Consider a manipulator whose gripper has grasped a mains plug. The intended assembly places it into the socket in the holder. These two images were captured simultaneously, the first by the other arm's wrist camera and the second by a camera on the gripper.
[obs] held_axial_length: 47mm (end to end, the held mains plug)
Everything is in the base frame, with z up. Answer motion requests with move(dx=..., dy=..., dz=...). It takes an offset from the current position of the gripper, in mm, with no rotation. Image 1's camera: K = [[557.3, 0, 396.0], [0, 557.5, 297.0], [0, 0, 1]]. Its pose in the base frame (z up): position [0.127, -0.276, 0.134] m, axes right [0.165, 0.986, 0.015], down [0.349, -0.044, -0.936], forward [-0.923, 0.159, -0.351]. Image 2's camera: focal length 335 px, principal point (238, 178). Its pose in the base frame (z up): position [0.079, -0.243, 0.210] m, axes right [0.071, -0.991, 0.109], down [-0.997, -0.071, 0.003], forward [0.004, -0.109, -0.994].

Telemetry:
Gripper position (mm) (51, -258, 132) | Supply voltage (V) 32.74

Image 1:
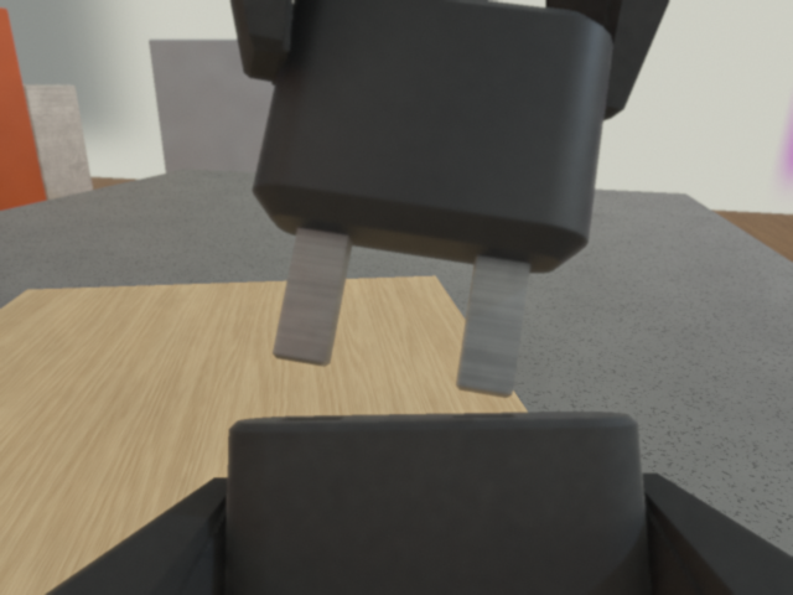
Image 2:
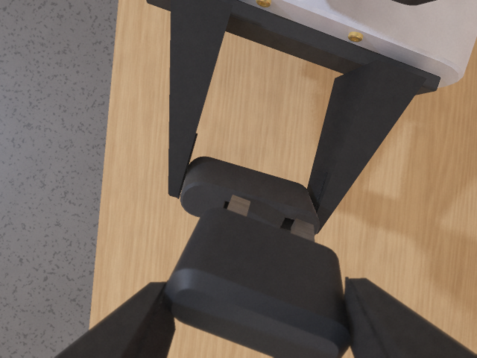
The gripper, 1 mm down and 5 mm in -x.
move(dx=-5, dy=0, dz=-1)
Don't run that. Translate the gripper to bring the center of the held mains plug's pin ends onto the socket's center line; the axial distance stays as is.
move(dx=-5, dy=1, dz=-3)
